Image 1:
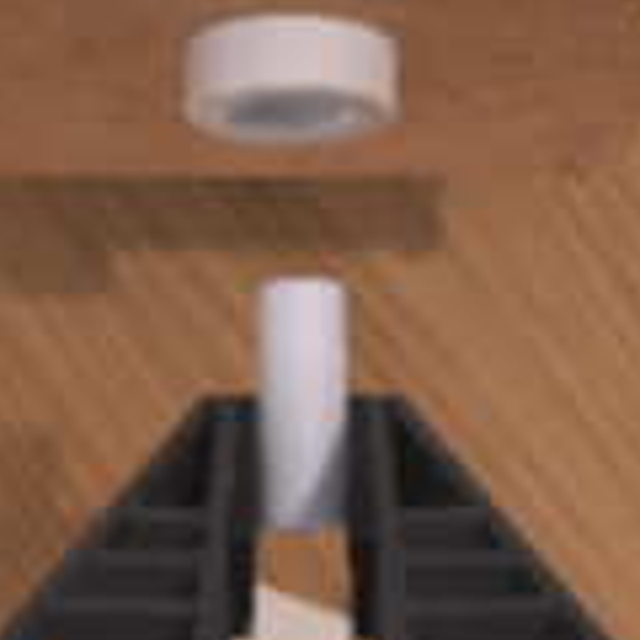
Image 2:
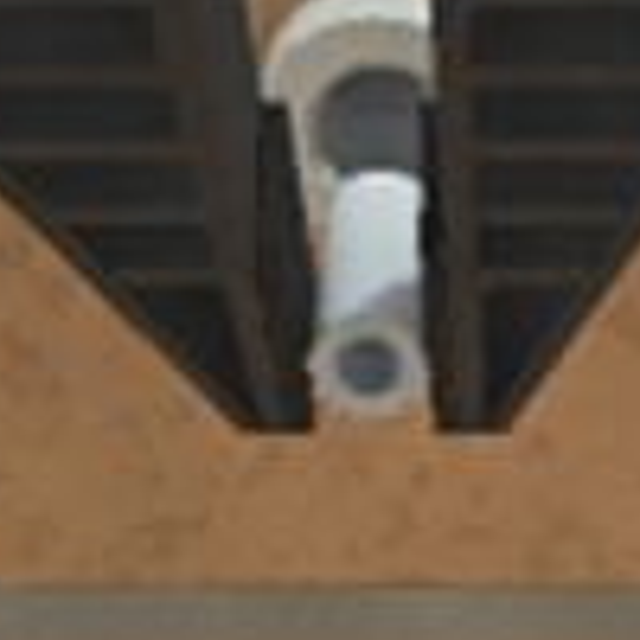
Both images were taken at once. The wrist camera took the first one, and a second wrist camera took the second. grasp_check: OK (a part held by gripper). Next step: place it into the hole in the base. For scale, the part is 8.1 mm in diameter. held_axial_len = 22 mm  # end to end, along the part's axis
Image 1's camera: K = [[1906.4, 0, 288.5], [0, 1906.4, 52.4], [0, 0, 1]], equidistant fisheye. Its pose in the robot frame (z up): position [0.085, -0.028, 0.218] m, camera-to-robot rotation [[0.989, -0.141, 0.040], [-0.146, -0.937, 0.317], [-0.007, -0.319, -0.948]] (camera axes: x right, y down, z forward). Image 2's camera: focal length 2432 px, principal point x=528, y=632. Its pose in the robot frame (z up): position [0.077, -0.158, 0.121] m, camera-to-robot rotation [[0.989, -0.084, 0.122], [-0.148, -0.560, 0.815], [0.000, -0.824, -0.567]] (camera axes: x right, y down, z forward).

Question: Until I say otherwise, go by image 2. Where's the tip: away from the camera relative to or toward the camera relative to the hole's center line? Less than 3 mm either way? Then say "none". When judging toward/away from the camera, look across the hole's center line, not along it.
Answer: none
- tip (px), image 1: x=300, y=288
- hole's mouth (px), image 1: x=290, y=117
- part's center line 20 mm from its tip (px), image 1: x=302, y=503
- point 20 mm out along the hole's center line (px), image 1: x=289, y=325
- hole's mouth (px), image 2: x=379, y=133
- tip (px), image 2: x=381, y=222
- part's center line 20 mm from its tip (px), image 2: x=369, y=349
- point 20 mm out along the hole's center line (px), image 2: x=365, y=242
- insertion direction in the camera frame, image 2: [0.00, -0.57, 0.82]
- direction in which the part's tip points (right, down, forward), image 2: [-0.01, -0.57, 0.82]
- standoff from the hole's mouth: 16.6 mm
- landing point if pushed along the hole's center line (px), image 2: x=391, y=133
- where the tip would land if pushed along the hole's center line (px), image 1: x=300, y=117
